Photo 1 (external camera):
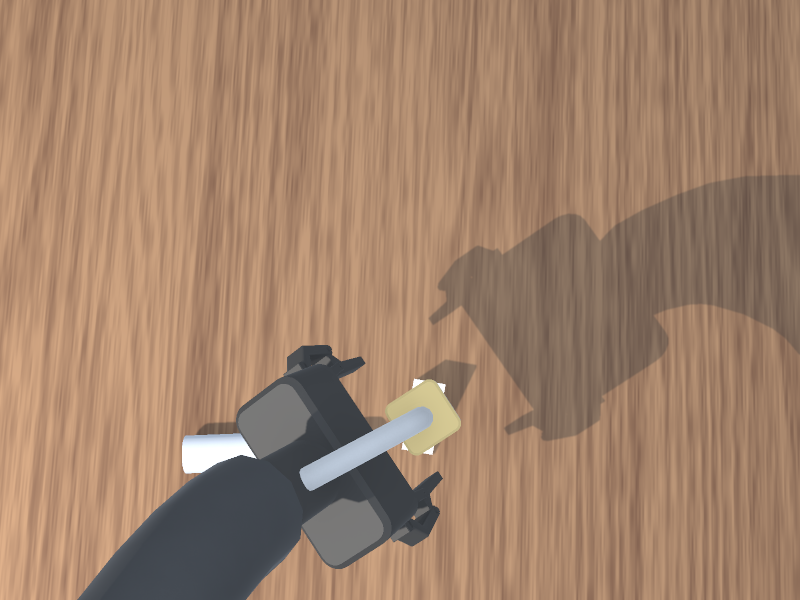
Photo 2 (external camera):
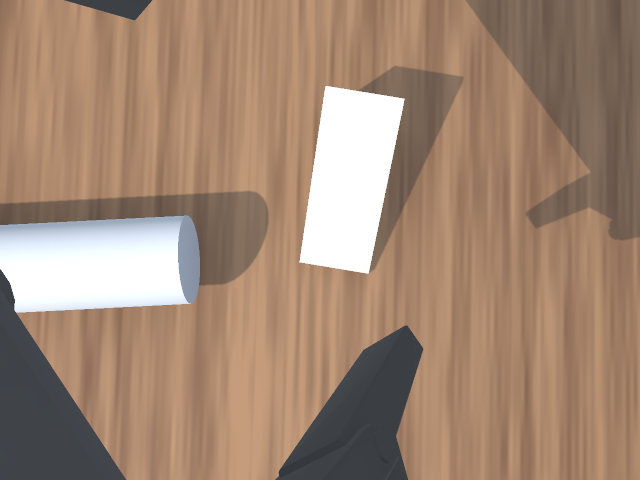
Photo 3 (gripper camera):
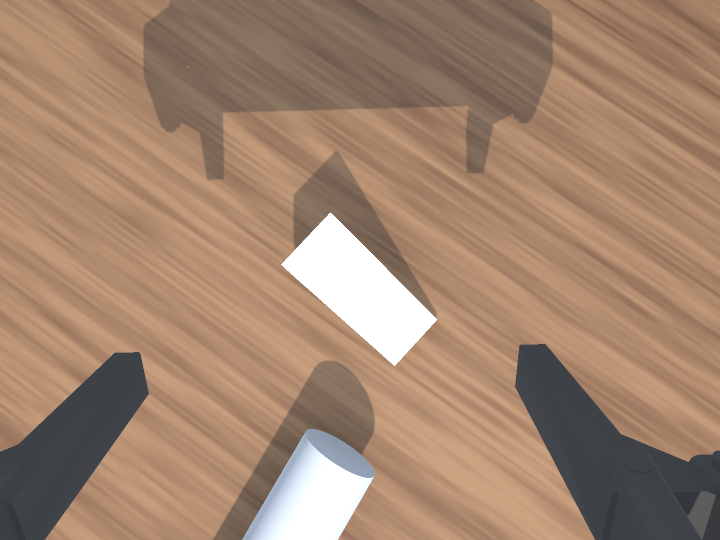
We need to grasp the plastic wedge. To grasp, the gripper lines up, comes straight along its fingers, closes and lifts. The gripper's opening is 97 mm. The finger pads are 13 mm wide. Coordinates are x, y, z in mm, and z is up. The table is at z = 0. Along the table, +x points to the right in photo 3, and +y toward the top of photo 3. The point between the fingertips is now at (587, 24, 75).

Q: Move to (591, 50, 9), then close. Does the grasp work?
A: Yes.

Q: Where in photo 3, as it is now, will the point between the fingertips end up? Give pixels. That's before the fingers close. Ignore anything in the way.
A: (352, 284)

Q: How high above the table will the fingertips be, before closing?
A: 9 mm
